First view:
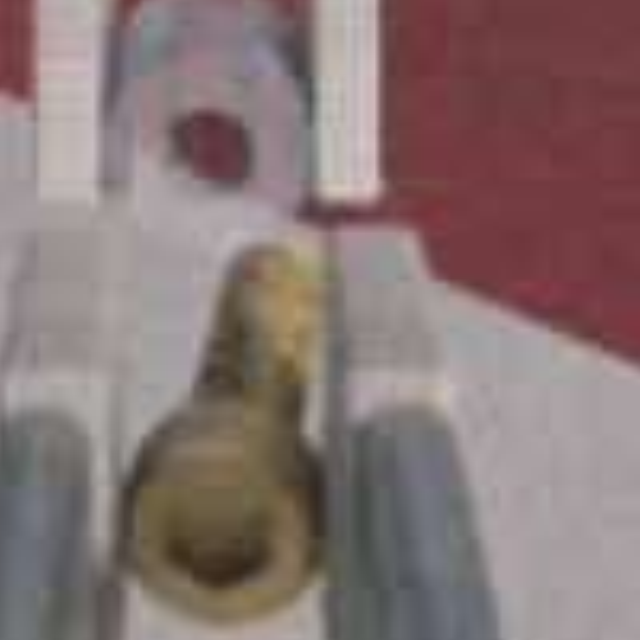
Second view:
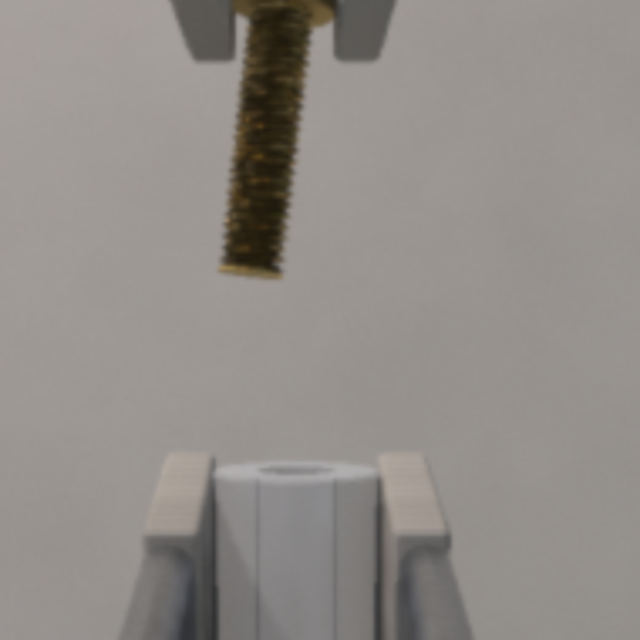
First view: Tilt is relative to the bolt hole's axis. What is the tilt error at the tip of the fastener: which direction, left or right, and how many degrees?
Right, 7°
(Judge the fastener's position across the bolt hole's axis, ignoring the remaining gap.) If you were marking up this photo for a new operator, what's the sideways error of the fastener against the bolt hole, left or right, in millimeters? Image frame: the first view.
Right, 5 mm
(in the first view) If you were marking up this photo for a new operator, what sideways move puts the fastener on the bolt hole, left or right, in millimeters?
Left, 5 mm
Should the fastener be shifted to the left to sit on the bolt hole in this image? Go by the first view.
Yes
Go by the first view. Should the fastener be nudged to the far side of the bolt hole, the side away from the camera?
No
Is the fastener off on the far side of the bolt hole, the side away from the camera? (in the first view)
Yes
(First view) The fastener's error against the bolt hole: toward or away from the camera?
Away
